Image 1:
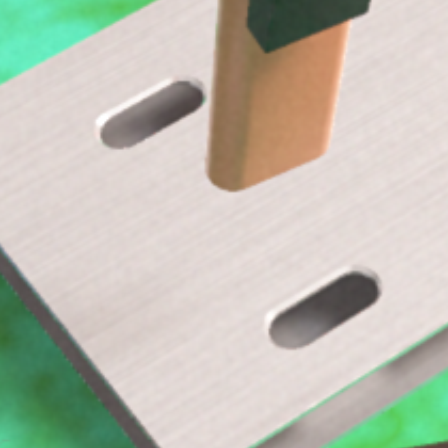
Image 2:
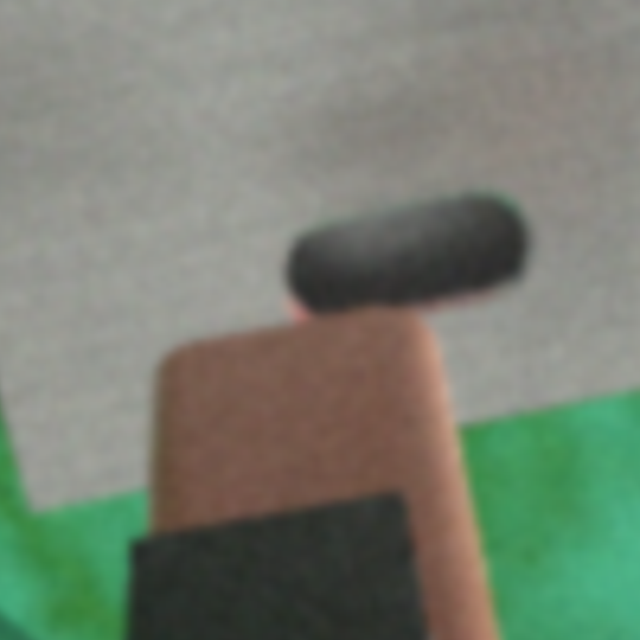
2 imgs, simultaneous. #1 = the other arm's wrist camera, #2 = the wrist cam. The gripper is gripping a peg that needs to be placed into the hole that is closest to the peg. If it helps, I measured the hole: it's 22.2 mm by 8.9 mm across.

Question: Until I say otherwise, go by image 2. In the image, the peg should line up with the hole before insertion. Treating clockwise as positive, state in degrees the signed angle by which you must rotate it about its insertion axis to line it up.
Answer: -4°
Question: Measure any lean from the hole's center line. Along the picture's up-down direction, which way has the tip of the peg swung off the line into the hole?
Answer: Upward
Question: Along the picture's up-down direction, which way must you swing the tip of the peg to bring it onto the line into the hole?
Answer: Downward
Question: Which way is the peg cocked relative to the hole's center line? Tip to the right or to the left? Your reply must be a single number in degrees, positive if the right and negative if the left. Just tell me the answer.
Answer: -8
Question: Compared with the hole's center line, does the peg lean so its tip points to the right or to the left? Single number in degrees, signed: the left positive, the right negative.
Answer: 8
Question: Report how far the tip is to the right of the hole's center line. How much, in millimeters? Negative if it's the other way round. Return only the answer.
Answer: -5.3
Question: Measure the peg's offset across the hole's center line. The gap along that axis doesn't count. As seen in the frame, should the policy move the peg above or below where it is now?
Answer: Below
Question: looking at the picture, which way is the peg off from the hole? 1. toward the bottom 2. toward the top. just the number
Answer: 2
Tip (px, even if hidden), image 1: (267, 156)
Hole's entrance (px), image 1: (323, 306)
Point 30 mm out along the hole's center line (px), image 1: (308, 200)
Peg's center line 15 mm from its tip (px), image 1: (275, 99)
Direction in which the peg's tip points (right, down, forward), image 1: [-0.15, 0.44, 0.89]
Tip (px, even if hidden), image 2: (294, 371)
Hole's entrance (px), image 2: (404, 261)
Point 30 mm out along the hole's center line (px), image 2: (377, 351)
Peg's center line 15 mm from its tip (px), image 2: (301, 457)
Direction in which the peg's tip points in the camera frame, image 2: [-0.04, -0.45, 0.89]
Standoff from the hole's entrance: 41.9 mm
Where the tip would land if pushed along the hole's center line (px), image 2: (345, 241)
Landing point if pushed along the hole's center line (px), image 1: (292, 309)
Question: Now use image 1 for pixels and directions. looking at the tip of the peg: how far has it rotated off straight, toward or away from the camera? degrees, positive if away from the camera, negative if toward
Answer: +6°
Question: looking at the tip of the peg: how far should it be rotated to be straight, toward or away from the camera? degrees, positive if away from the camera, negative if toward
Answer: -6°
